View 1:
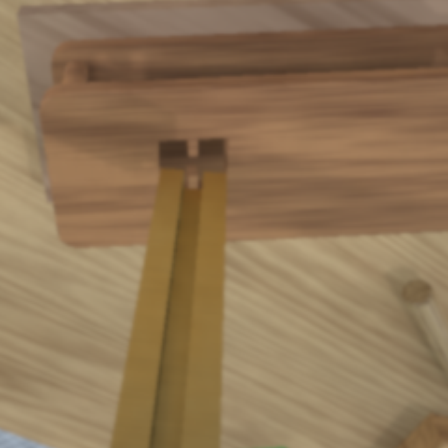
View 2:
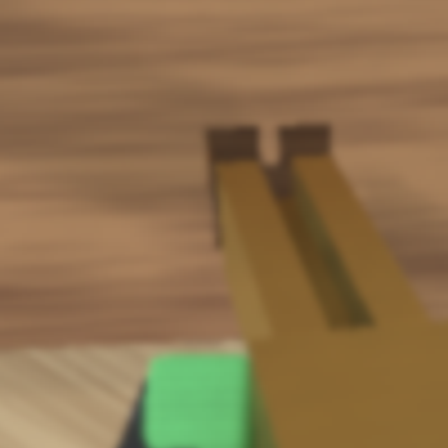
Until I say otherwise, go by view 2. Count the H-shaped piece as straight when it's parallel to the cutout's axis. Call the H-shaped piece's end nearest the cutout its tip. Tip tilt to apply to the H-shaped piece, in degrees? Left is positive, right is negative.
-9°
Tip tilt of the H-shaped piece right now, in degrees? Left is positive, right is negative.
+9°
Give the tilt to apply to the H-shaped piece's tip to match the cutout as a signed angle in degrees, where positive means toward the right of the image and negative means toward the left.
+9°
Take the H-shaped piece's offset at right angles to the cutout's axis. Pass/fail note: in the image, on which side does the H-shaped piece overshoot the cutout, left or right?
Right
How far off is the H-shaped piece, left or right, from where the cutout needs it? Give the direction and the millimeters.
1 mm right
